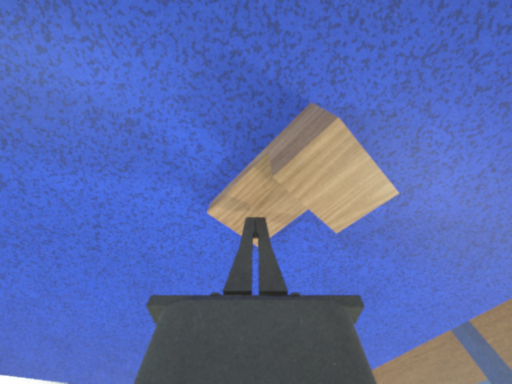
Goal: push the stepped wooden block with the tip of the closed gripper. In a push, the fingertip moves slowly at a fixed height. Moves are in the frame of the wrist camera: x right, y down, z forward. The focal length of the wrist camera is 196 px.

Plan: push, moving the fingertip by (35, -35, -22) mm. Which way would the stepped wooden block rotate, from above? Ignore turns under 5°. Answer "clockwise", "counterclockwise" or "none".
none

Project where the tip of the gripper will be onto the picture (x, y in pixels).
(308, 170)

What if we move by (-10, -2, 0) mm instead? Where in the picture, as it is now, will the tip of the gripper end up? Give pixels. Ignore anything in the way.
(243, 217)

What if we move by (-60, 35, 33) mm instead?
(192, 251)
